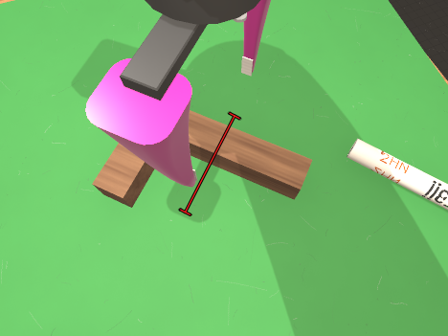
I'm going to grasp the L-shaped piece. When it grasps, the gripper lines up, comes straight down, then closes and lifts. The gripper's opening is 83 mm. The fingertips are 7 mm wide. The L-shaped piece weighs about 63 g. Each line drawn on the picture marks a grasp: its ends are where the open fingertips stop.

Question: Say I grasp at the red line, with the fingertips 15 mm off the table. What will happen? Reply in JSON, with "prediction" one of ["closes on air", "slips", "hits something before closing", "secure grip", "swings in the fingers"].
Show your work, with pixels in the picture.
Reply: Open fingertips: (185, 212) and (234, 115)
Way in: clear.
The fingers overlap it by 8 mm from their tips.
Width at the pads: 24 mm
Once gripped, the pads press on it about 5° from head-on.
Weight: about 63 g
Center of mass: (195, 151), 19 mm horizontally from the middle of where it's gripped
The pads can hold that.
Answer: {"prediction": "secure grip"}
